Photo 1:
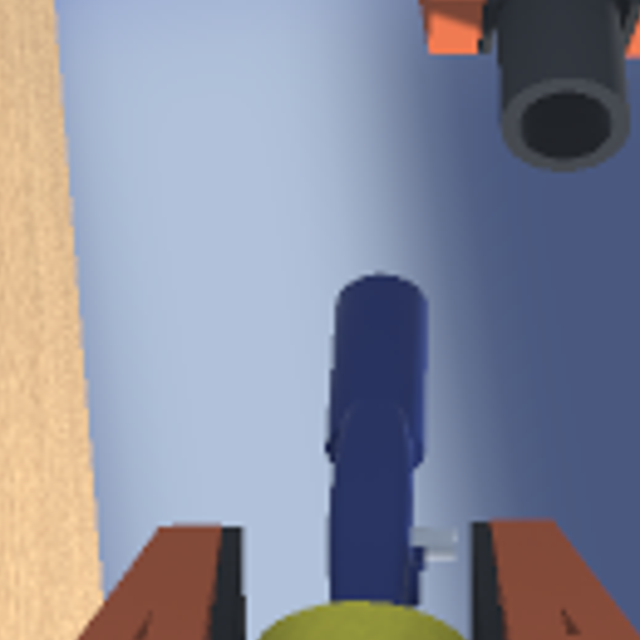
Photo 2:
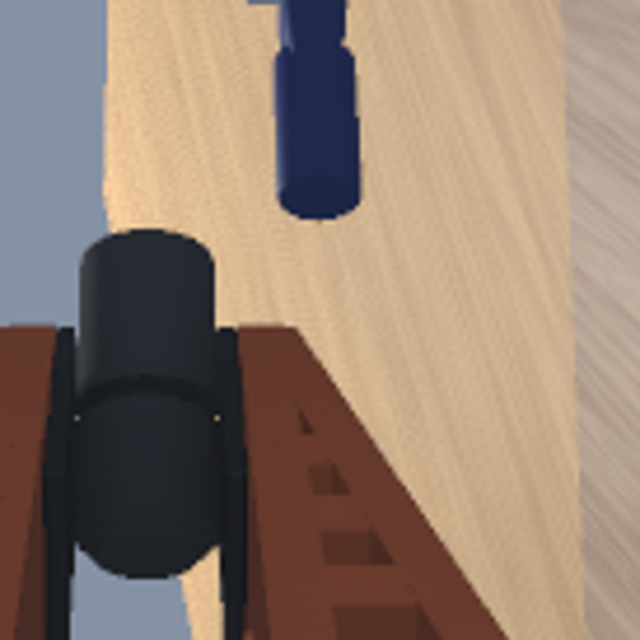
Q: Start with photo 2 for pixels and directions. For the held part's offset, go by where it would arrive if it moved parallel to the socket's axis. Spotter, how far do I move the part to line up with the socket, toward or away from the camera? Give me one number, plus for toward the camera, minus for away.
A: +9 mm

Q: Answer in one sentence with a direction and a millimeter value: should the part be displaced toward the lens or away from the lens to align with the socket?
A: It should be displaced 9 mm toward the lens.

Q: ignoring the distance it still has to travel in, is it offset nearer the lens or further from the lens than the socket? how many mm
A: further from the lens, 9 mm

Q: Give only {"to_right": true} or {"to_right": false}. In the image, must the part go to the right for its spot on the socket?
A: {"to_right": false}
